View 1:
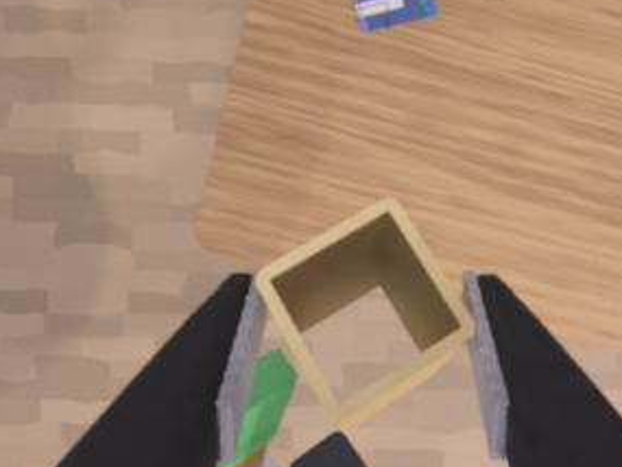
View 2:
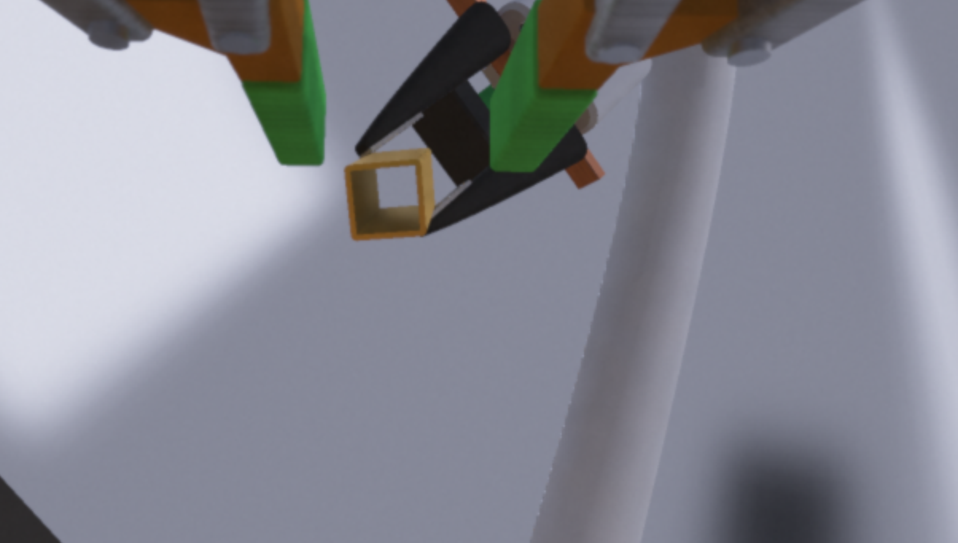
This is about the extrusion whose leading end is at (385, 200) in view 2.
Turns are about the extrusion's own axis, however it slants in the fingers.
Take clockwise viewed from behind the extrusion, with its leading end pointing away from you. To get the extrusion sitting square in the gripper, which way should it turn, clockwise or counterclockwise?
clockwise
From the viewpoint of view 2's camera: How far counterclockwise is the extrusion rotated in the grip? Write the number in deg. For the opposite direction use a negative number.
-32
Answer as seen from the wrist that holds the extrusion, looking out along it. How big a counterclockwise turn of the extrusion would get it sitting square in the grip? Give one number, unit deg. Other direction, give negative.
-32
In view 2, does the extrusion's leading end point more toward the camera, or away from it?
toward
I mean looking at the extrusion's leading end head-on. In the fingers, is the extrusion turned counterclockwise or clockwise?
clockwise
